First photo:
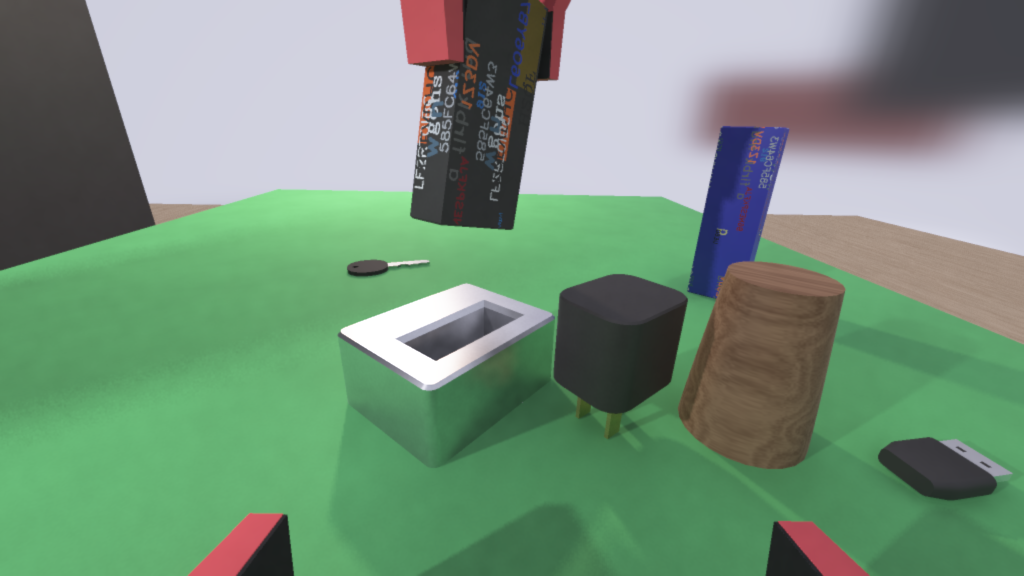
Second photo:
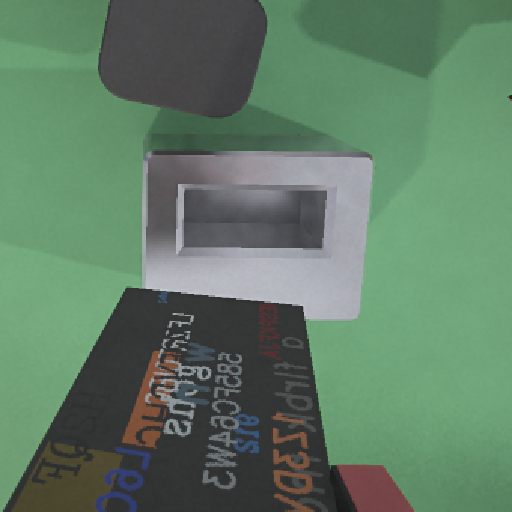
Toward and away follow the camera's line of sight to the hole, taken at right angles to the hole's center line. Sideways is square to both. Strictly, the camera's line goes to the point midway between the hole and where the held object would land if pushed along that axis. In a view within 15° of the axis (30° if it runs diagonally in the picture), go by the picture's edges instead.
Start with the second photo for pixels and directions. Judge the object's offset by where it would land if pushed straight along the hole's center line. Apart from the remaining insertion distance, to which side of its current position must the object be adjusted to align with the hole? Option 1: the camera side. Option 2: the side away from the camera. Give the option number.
1
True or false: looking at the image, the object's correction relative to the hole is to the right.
True
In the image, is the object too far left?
Yes
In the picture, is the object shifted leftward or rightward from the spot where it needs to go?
It's shifted leftward.
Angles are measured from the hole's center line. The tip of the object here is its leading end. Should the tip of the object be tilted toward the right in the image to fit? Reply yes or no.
no
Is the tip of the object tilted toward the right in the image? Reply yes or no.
yes
